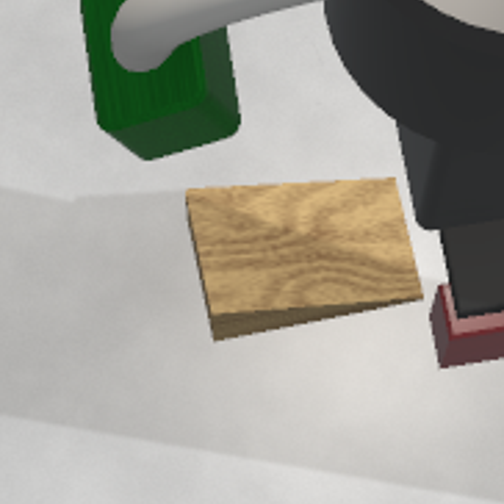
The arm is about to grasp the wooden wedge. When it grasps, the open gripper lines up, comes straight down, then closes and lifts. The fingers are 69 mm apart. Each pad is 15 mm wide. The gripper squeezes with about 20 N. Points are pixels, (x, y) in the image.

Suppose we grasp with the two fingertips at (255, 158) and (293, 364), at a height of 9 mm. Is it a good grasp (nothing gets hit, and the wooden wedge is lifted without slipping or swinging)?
Yes.
